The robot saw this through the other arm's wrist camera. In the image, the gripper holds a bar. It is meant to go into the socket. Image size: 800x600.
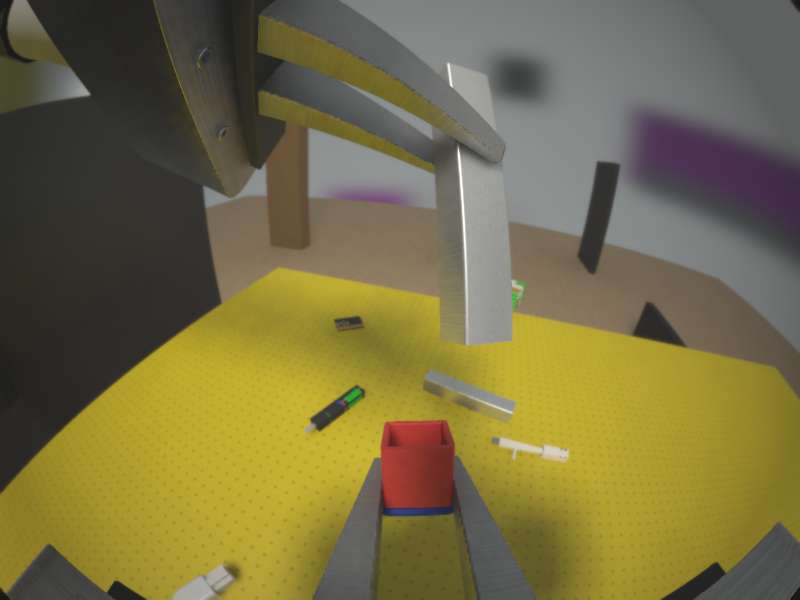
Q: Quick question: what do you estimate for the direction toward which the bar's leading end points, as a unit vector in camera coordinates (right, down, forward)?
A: [0.02, 1.00, -0.01]
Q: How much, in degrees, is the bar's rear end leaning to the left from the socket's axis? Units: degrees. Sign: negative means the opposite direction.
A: 0
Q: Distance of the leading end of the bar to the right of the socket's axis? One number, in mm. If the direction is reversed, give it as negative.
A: +16.5
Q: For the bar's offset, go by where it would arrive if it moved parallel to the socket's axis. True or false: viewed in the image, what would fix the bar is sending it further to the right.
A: False
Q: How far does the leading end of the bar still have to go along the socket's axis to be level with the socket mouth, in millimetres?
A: 28.8 mm
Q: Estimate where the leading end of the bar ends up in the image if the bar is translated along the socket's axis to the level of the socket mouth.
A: (472, 437)
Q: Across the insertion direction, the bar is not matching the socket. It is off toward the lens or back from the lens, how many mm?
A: Toward the lens, 3.0 mm.
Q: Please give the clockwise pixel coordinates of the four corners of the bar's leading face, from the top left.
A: (438, 339), (483, 335), (514, 340), (465, 345)
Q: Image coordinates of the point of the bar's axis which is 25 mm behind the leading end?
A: (473, 247)
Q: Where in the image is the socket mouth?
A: (416, 433)
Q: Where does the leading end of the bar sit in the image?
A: (475, 340)
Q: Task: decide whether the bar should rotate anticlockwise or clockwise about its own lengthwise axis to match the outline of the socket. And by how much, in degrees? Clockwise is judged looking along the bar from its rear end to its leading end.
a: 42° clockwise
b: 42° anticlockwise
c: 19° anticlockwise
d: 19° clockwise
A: d
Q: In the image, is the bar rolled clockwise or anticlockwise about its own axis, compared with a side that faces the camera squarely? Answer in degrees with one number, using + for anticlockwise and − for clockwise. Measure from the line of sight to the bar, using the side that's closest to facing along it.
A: +32
